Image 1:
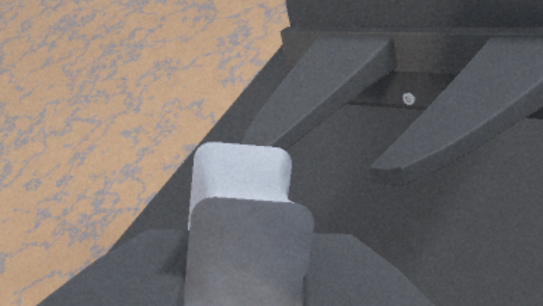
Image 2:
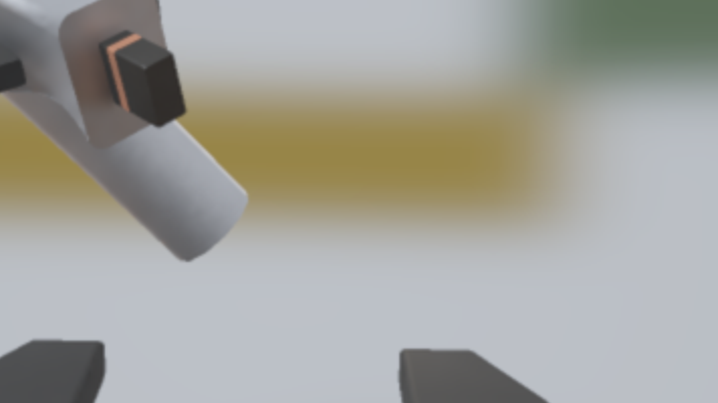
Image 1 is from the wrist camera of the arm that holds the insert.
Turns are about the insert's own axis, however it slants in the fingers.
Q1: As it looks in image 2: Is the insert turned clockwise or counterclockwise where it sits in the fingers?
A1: Counterclockwise
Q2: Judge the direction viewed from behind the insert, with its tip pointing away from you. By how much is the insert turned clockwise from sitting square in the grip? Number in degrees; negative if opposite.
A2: 5.3
